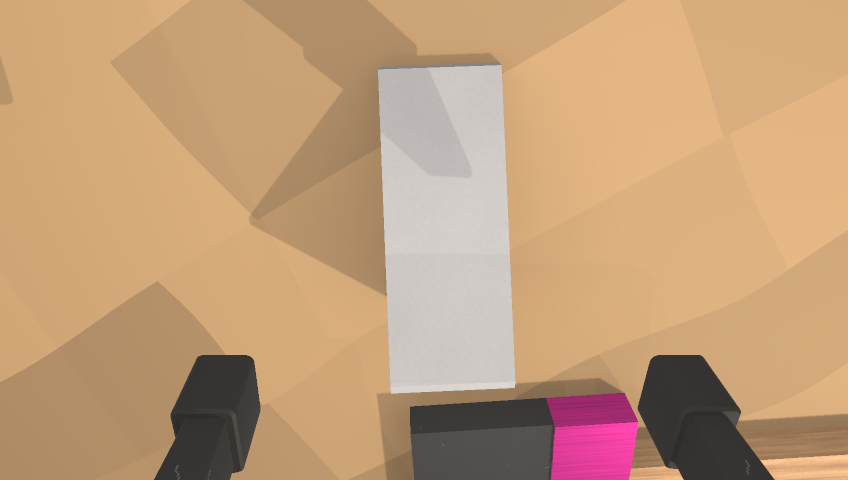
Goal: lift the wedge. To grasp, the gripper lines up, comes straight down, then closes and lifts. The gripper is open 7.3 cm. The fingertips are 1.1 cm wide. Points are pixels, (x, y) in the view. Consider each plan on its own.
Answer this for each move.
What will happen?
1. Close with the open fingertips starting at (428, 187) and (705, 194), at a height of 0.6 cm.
A finger hits the wedge on the way in.
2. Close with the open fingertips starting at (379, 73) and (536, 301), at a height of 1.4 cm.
It slips out of the fingers as they lift.
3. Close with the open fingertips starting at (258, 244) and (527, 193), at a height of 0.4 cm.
It's held firmly, and lifts cleanly.
